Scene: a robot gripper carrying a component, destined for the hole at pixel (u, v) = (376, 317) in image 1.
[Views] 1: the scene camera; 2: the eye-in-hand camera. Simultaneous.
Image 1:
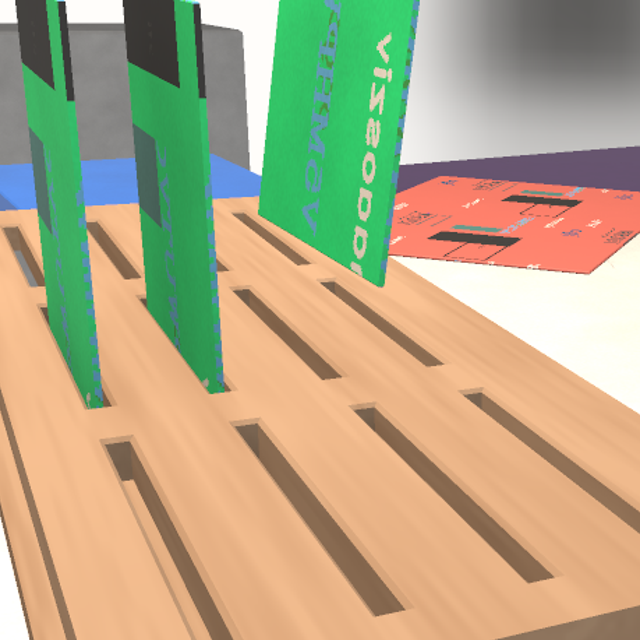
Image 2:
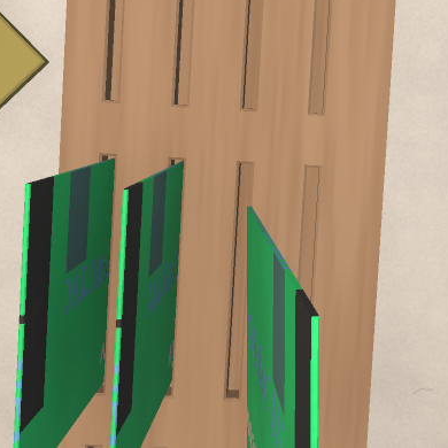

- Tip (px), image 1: (314, 247)
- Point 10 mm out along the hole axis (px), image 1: (375, 258)
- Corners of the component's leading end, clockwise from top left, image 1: (260, 216), (265, 216), (380, 285), (374, 285)
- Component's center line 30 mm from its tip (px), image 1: (336, 51)
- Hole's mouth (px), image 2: (306, 285)
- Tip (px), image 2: (248, 329)
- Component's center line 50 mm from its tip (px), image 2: (275, 425)
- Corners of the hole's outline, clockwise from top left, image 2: (306, 167), (319, 168), (305, 402), (292, 401)
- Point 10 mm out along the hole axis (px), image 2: (306, 296)
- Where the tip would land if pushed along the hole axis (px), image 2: (253, 311)
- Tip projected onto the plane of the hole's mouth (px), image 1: (317, 335)
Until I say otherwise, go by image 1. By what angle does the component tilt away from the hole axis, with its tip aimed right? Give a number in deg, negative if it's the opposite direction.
-8
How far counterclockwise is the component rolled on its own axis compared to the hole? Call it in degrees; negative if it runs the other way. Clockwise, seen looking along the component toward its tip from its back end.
3
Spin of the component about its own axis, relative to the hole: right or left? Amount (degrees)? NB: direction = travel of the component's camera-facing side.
Right, 3°
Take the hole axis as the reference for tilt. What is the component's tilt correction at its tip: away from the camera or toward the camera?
The tip needs 3° away from the camera.
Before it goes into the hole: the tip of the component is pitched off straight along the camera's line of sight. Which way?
Toward the lens
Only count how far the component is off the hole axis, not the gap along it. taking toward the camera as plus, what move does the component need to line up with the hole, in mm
-10 mm
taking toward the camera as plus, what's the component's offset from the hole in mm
+10 mm
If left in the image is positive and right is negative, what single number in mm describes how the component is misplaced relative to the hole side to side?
+10 mm
